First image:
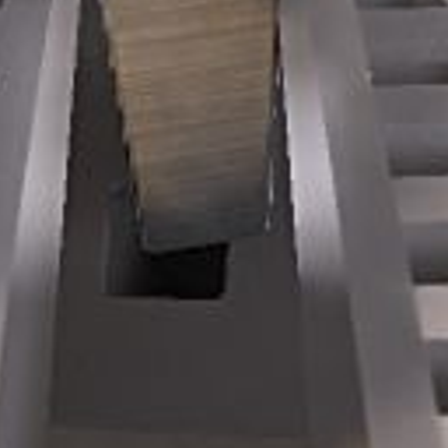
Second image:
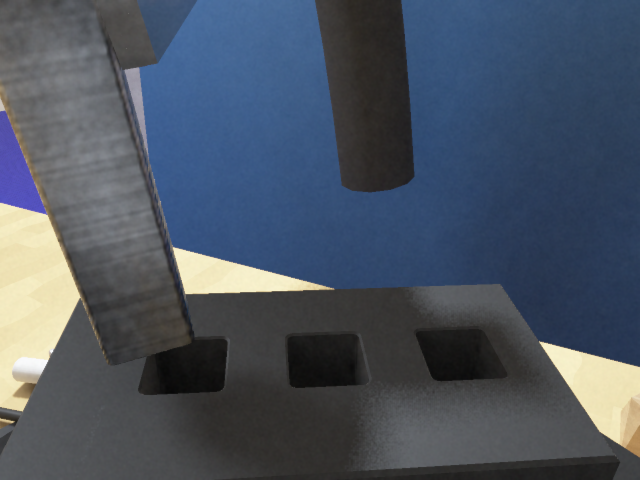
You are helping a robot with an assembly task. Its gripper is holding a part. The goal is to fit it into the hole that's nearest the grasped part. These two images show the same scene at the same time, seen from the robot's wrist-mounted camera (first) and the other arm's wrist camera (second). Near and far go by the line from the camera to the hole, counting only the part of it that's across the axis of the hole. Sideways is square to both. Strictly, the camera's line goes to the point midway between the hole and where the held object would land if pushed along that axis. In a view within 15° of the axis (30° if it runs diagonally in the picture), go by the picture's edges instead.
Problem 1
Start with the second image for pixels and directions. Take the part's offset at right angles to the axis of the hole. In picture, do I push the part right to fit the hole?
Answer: Yes

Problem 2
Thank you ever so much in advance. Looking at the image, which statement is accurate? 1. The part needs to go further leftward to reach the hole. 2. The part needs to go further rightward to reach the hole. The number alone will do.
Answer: 2

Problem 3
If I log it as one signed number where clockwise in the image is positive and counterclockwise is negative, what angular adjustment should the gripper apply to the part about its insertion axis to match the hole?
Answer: 13°

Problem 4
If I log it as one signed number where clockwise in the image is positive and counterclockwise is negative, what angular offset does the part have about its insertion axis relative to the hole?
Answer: -13°

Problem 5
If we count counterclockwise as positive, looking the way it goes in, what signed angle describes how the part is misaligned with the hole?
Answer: 13°

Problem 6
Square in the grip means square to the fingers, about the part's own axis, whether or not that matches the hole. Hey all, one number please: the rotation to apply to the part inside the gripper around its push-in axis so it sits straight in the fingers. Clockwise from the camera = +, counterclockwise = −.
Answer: 9°

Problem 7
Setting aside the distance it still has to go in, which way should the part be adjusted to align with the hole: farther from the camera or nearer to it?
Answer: Farther

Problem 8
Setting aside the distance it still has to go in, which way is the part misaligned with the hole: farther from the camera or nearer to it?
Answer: Nearer

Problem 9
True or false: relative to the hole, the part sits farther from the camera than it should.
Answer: False

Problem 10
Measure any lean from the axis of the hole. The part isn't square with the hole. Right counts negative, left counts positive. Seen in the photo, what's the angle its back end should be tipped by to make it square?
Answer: -7°
